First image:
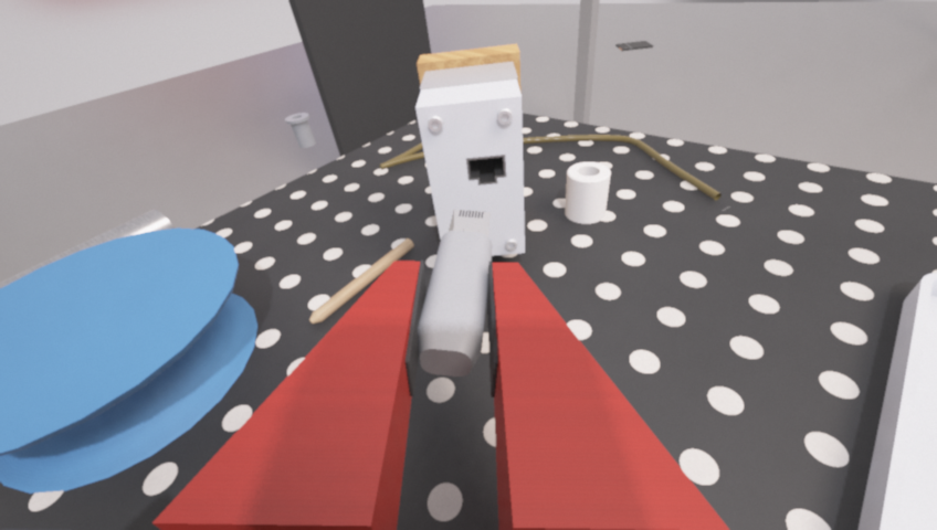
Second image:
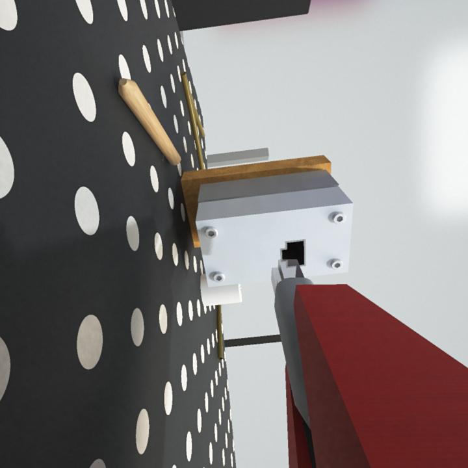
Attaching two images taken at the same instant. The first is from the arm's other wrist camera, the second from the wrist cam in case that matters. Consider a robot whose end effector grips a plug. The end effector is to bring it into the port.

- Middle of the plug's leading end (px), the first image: (471, 218)
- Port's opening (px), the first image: (486, 167)
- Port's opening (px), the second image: (295, 253)
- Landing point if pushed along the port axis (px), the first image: (471, 187)

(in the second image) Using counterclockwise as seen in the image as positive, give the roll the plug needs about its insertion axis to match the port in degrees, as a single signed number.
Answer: 7

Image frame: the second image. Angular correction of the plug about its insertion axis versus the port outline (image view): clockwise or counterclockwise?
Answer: counterclockwise

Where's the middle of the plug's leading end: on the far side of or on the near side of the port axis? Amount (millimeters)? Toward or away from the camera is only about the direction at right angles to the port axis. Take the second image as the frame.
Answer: 7 mm to the near side
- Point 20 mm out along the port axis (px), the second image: (306, 282)
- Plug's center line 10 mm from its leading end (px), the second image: (291, 288)
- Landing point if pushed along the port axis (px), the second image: (278, 243)
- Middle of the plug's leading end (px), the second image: (286, 273)

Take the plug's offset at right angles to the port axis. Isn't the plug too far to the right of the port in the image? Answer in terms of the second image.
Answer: No
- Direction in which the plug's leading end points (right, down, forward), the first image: [0.11, -0.65, 0.75]
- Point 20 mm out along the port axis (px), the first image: (488, 197)

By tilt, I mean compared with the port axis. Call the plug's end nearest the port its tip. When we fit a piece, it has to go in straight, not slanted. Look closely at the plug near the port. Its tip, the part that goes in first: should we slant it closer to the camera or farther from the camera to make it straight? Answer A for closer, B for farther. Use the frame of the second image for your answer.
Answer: A

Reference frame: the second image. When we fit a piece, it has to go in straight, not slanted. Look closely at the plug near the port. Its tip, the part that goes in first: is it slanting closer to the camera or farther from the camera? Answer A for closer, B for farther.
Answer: B
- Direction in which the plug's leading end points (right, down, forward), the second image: [-0.01, -0.40, 0.92]
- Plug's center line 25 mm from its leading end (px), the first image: (462, 269)

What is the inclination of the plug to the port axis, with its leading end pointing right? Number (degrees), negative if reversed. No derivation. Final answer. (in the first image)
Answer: +6
